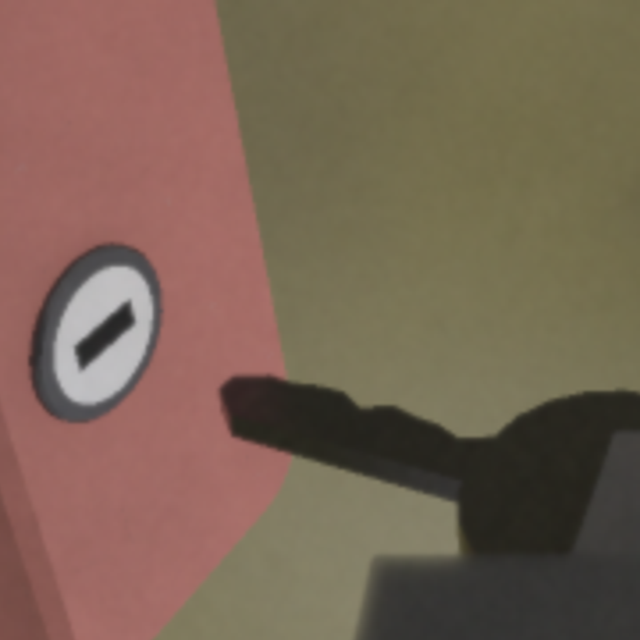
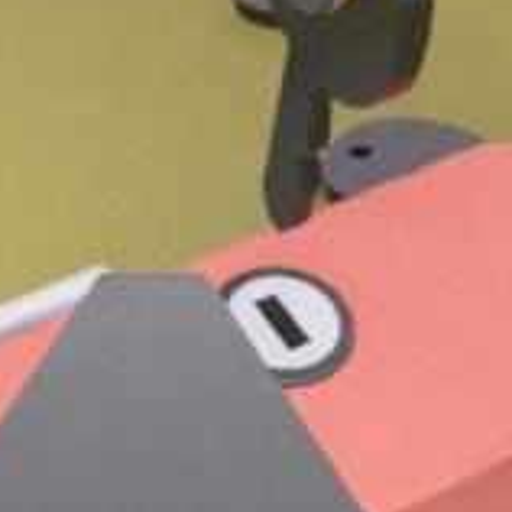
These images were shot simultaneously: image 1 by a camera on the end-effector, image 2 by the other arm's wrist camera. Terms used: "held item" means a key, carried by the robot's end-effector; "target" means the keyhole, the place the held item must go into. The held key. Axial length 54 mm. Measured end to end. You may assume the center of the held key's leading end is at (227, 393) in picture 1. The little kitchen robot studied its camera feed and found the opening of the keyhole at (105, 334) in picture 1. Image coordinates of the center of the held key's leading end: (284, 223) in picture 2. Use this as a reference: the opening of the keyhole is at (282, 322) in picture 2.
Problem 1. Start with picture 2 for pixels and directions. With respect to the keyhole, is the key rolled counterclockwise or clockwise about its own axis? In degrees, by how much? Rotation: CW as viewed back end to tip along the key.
Clockwise, 3.9°
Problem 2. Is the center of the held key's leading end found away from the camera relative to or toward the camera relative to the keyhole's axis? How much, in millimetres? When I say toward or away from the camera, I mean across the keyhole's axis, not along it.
Away, 1 mm
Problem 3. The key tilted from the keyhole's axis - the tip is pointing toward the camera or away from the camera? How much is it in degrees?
Away, 1.3°
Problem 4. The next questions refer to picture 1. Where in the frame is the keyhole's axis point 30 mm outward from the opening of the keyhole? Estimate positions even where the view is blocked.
(372, 408)
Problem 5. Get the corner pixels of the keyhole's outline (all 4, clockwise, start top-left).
(72, 346), (129, 297), (135, 323), (80, 373)
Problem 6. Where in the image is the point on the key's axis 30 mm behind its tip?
(517, 476)
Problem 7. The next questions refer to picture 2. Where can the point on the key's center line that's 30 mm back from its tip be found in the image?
(323, 36)
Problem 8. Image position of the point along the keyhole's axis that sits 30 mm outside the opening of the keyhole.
(321, 150)
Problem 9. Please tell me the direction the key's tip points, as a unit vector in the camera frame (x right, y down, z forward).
[-0.11, 0.60, 0.79]
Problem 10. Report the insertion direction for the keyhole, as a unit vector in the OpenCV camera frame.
[-0.12, 0.62, 0.78]
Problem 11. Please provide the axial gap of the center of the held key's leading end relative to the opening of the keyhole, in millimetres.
16 mm
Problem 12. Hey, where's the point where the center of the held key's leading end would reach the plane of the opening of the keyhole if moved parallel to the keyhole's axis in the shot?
(266, 310)
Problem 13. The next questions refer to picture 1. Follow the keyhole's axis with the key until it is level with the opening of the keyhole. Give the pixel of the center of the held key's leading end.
(90, 355)
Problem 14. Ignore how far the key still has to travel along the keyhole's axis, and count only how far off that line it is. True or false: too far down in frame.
True
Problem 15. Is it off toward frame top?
No
